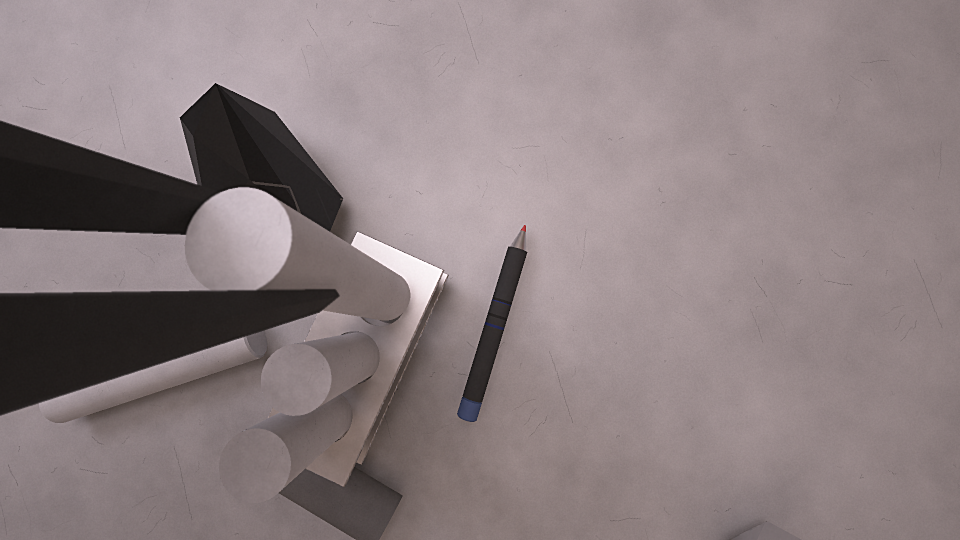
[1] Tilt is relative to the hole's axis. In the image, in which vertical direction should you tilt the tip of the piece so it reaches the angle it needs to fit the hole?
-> Up
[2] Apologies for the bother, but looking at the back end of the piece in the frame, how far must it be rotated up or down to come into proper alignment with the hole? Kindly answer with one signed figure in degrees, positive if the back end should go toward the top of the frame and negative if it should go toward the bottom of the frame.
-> -4°
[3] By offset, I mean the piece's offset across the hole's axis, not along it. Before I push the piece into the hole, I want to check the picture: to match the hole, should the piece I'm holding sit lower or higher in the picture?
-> lower
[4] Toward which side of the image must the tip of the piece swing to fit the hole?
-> Left
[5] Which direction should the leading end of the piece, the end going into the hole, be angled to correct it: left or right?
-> left
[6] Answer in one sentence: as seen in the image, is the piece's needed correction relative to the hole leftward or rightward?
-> Its needed correction is leftward.
